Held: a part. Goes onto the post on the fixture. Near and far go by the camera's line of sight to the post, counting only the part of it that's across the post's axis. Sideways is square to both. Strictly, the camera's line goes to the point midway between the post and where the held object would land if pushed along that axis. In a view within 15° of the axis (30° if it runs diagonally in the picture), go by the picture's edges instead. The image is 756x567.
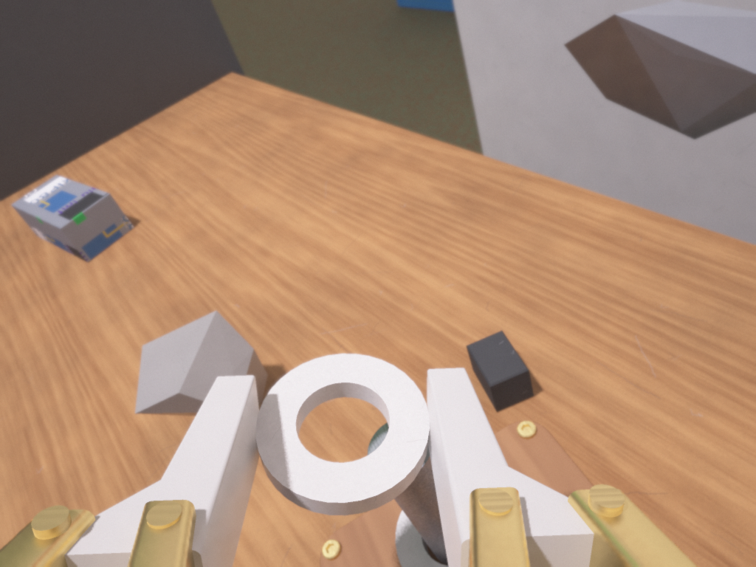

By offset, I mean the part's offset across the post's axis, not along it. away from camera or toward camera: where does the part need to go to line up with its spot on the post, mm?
away from camera, 2.3 mm
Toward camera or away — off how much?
2.3 mm toward the camera.
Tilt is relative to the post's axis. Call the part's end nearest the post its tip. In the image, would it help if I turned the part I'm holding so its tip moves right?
Yes
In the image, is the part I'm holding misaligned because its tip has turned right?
No
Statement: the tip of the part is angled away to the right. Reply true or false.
false
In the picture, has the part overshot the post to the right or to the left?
It has overshot to the left.
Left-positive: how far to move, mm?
-8.3 mm
